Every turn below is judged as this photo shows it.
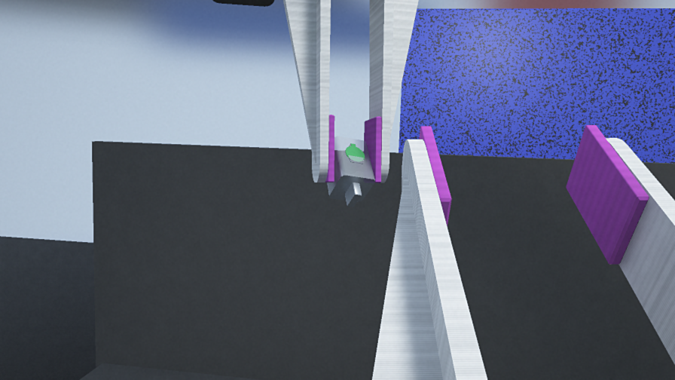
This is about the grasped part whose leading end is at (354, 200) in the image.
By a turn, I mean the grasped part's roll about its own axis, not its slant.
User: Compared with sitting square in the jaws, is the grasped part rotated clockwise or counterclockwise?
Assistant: Clockwise
